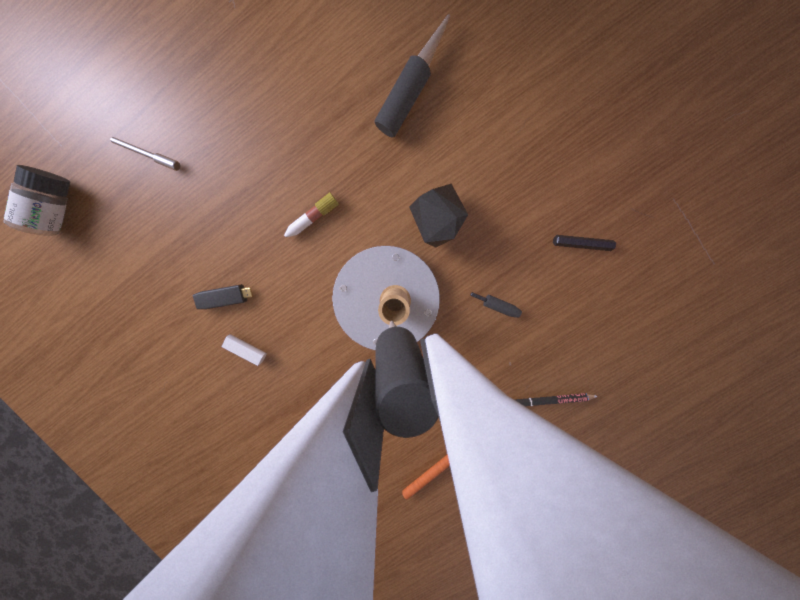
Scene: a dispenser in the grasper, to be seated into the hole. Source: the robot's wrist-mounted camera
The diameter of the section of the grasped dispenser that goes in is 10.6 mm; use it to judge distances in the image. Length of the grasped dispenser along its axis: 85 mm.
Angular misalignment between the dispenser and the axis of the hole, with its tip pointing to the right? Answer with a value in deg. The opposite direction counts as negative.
-5
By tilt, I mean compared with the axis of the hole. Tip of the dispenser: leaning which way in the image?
Left
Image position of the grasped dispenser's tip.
x=391, y=322
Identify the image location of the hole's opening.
x=393, y=310
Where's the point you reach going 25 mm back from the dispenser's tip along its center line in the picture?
x=394, y=337
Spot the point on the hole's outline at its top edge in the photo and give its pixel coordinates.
x=393, y=298
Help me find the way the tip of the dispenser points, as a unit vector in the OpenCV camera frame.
[-0.08, -0.20, 0.98]
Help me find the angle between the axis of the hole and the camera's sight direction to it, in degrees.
12
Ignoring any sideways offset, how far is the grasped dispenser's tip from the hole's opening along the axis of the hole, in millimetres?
Unclear when looking along the axis: roughly 24 to 44 mm. A look from the side would settle it.
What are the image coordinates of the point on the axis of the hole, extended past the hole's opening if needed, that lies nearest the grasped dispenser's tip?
x=392, y=321
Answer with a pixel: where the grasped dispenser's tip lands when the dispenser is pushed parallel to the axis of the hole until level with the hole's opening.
x=393, y=311
